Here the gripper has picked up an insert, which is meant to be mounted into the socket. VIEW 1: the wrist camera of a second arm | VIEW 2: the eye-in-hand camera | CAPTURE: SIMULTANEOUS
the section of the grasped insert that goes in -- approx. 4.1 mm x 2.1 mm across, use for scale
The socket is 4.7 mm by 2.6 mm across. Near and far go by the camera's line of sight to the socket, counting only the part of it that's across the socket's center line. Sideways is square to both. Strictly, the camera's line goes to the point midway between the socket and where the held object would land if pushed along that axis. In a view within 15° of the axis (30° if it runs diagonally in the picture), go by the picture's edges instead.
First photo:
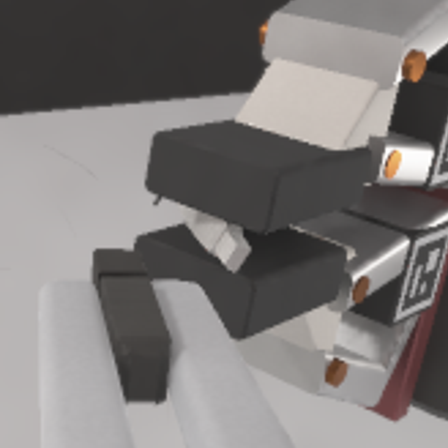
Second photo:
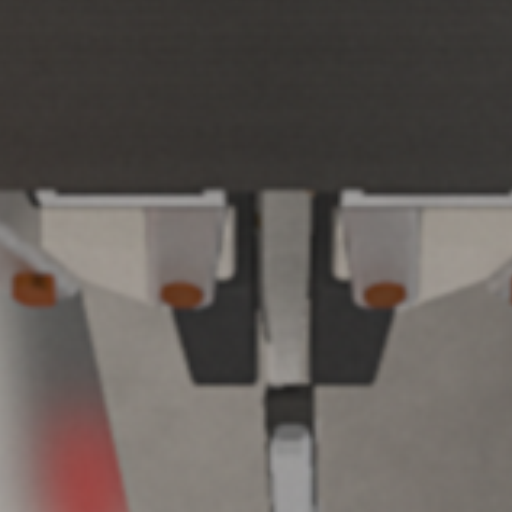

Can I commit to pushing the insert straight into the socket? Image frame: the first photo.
No. Tilt the insert's rear end 2.7° nearer to the camera, pivoting on its leading end. Turn it 27.6° clockwise, as seen from its rear end. Shift the insert 15.4 mm to the left and 8.7 mm nearer to the camera. Then guide it straight in.
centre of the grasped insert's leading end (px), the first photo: [236, 258]
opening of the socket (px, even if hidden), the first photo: [114, 276]
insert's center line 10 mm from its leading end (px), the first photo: [219, 232]
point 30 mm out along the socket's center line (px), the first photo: [89, 191]
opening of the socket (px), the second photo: [288, 389]
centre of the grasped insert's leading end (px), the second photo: [282, 380]
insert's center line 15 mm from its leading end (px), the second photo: [282, 265]
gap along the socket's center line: 8.5 mm
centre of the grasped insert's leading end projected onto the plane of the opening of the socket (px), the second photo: [285, 438]
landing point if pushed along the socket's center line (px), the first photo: [252, 286]

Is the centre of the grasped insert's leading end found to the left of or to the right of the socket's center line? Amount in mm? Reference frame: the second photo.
0.9 mm left

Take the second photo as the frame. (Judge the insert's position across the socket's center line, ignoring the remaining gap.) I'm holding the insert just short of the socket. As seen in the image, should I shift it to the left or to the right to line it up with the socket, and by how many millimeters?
To the right, 0.9 mm
